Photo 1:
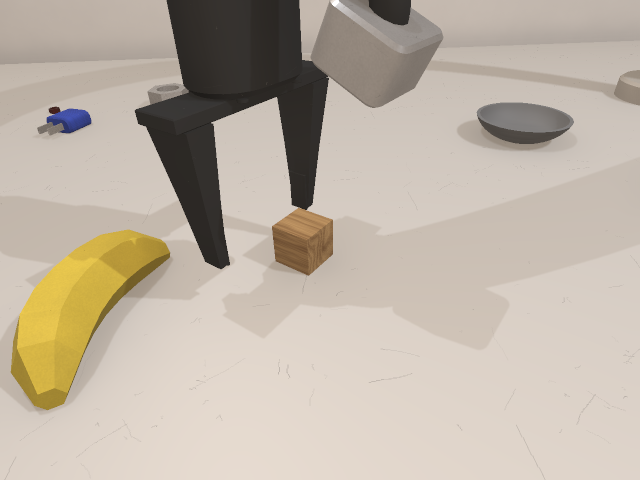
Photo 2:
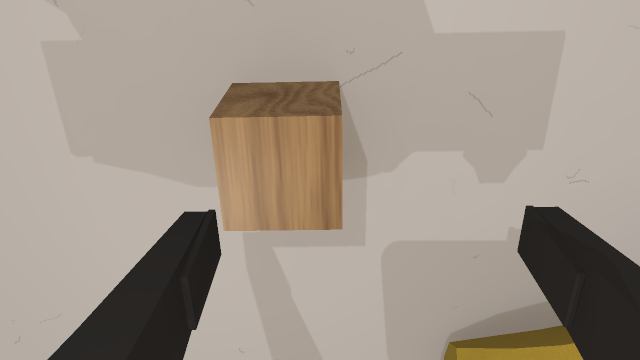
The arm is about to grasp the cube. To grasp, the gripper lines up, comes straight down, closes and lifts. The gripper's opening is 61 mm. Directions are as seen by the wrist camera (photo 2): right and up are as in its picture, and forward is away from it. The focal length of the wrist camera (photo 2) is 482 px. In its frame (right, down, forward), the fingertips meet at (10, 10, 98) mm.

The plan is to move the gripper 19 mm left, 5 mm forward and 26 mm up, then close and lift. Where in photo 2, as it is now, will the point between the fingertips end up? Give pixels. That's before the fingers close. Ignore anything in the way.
(276, 106)

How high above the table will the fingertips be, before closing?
7 mm

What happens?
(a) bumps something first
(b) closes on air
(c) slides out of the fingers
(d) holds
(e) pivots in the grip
d

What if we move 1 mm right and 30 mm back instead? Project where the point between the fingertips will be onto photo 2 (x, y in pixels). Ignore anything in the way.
(395, 252)

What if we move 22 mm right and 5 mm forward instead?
(469, 227)

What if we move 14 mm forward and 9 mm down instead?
(362, 260)

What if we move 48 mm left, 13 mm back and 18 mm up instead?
(101, 137)
